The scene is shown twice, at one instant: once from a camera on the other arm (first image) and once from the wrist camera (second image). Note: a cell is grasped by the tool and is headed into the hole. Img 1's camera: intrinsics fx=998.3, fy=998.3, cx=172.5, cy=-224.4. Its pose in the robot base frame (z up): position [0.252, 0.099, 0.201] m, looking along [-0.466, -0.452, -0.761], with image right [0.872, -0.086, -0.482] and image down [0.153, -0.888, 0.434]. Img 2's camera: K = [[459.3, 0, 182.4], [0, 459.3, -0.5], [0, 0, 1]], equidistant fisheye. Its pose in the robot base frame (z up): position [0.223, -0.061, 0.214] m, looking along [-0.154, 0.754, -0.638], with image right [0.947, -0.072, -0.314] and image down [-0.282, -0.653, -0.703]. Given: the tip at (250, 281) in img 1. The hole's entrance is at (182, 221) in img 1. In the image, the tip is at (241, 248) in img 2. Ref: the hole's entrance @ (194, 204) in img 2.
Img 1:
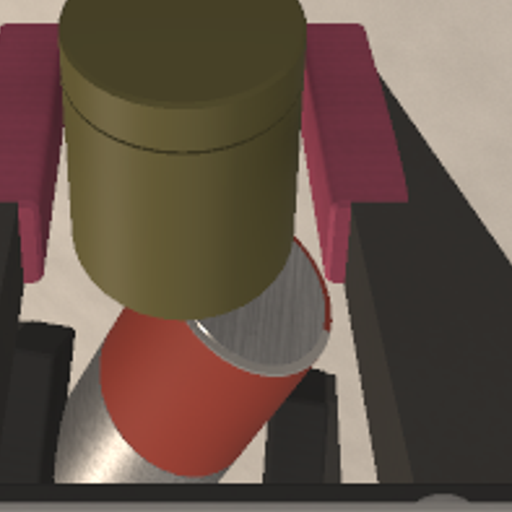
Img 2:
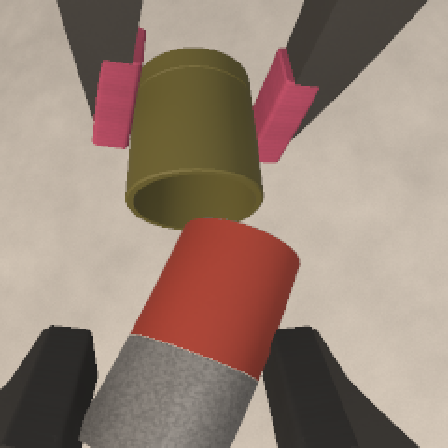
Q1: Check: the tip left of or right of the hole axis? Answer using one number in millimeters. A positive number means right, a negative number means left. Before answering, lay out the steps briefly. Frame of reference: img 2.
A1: Tip at (241, 248), hole at (194, 204)
Gap along the axis ≈ 10.7 mm
Pushed straight in, it lands at (237, 205)
Its miss has a component of 43.2 px right
Scale that way ≈ 4.51 px/mm
Offset = 43.2 / 4.51 = 9.6 mm
=> 9.6
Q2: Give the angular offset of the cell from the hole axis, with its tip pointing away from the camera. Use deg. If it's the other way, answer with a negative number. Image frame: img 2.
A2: 3
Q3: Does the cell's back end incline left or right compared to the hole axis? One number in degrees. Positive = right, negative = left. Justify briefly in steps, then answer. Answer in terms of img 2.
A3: Tip at (241, 248)
30 mm back along its center line: (185, 375)
If it were straight, that would be at (249, 385)
The difference has a component of 63.6 px left
At about 5.45 px/mm, that's 63.6 / 5.45 = 11.7 mm
Its back end leans asin(11.7 / 30) = 23° that way, so its tip points right
=> -23
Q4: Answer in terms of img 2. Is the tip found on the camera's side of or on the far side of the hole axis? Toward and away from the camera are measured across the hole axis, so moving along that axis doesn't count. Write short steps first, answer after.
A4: Img 2: tip at (241, 248), hole at (194, 204)
Img 1: tip at (250, 281), hole at (182, 221)
Let g be the gap along the axis, d the offset away from img 2's camera, and s the offset to the right in img 2
s ≈ 9.6 mm
In img 2 it looks 10.0 mm out along the axis: 0.9 g + 0.44 d - 0.02 s = 10.0
In img 1 it looks 7.8 mm out along the axis: 0.66 g - 0.73 d + 0.19 s = 7.8
Solving: g = 10.6 mm, d = 1.4 mm
=> Far side
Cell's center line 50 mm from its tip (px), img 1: (124, 459)
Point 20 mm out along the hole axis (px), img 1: (183, 318)
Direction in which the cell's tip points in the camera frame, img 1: [0.38, -0.81, -0.44]
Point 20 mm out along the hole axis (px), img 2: (195, 289)
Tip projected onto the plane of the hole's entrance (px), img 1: (252, 227)
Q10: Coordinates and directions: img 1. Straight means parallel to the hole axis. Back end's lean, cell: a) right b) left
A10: b
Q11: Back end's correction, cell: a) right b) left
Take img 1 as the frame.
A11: a
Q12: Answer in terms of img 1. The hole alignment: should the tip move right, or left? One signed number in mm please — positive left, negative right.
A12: 9.7
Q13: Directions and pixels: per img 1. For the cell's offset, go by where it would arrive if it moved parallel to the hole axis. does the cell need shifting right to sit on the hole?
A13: no
